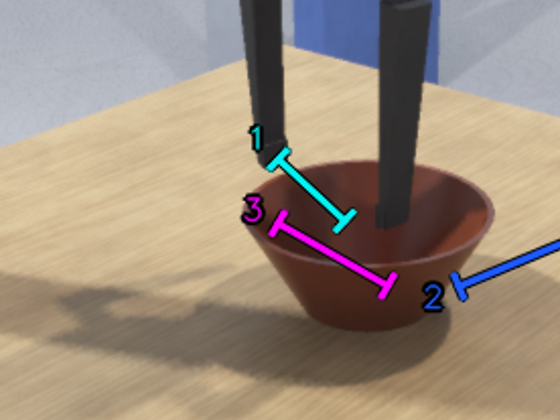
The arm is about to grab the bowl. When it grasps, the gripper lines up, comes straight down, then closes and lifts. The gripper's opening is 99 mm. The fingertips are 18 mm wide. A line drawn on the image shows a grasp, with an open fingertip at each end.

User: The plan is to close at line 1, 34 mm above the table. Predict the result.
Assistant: It swings in the fingers, since they grip too far from its center of mass.
